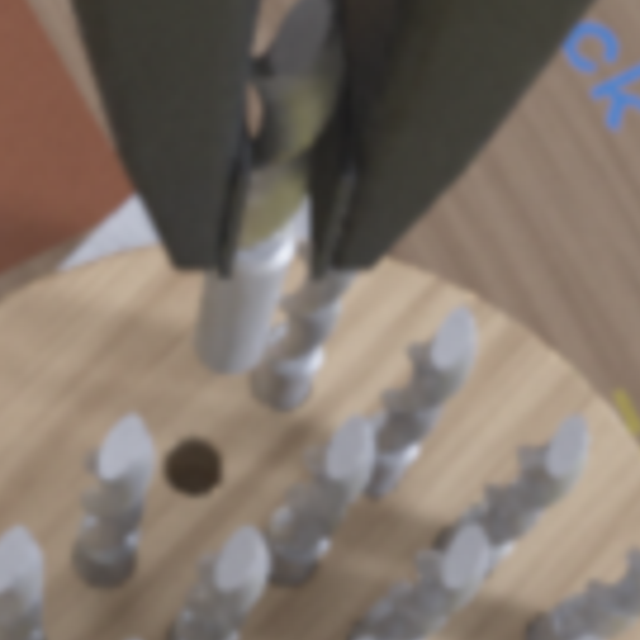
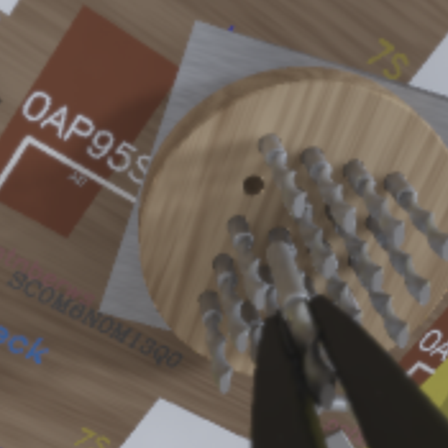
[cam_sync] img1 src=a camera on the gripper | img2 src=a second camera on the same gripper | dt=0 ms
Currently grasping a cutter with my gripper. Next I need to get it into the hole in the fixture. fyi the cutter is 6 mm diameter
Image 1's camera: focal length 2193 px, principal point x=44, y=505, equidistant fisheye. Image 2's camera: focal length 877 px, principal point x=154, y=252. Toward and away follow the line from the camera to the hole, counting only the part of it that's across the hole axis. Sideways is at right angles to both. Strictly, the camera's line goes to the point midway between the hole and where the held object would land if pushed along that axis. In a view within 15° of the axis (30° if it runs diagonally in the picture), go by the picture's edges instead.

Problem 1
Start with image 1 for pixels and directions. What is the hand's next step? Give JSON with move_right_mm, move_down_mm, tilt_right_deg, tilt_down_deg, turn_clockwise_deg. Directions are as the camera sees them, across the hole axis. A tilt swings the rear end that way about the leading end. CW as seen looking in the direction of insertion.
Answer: {"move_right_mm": 0.1, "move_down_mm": 0.0, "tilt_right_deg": 1, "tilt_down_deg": 0, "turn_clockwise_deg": 0}
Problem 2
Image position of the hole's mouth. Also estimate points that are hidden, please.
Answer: x=194, y=467
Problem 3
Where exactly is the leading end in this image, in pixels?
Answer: x=228, y=343
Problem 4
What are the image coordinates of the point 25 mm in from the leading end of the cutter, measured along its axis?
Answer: x=251, y=244
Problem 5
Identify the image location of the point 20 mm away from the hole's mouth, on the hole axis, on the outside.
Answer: x=208, y=418
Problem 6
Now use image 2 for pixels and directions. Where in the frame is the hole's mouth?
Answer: x=253, y=186
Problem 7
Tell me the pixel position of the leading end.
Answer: x=277, y=251
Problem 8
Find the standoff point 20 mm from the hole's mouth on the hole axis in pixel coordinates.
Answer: x=263, y=212
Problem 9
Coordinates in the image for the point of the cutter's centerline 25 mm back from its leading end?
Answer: x=294, y=300
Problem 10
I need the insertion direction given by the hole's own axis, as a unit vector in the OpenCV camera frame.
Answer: [-0.03, -0.43, 0.90]
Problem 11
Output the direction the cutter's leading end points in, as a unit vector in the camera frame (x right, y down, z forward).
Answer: [-0.02, -0.43, 0.90]
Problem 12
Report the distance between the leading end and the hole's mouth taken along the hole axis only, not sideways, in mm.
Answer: 45
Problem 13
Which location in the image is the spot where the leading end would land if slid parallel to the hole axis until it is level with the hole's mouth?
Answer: x=253, y=186
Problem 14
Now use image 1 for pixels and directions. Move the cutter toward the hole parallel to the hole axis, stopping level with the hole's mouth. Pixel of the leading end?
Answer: x=193, y=467
